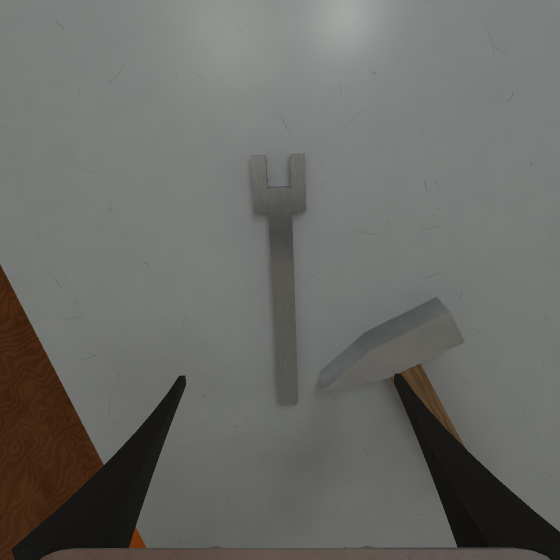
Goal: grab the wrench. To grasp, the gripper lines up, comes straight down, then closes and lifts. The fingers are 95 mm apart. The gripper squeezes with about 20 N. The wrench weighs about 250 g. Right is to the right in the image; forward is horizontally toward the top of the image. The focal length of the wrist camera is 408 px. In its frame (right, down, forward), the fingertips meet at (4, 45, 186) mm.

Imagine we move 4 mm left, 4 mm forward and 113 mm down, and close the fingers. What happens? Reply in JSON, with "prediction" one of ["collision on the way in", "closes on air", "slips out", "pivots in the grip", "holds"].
{"prediction": "holds"}

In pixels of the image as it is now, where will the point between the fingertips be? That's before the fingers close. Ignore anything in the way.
(283, 284)

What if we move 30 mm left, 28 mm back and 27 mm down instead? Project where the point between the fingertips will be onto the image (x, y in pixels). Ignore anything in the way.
(234, 394)

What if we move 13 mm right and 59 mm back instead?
(314, 479)

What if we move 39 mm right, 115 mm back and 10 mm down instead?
(356, 543)
